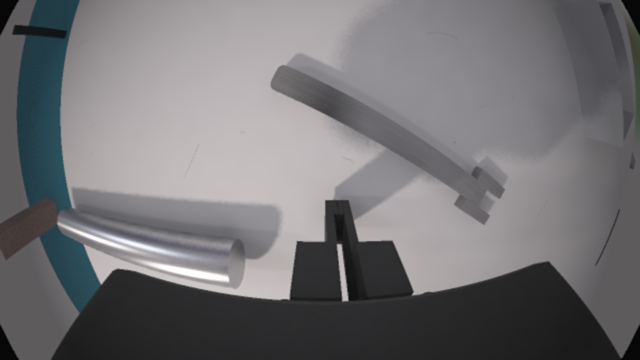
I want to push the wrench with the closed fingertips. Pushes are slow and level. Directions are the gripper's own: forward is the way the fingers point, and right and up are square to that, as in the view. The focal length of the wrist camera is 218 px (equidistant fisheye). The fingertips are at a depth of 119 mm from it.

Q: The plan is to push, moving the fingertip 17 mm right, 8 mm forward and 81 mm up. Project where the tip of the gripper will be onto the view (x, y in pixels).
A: (374, 61)

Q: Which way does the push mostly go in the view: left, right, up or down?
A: up

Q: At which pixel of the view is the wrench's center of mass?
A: (422, 155)

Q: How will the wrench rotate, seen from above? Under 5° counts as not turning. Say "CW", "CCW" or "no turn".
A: CW
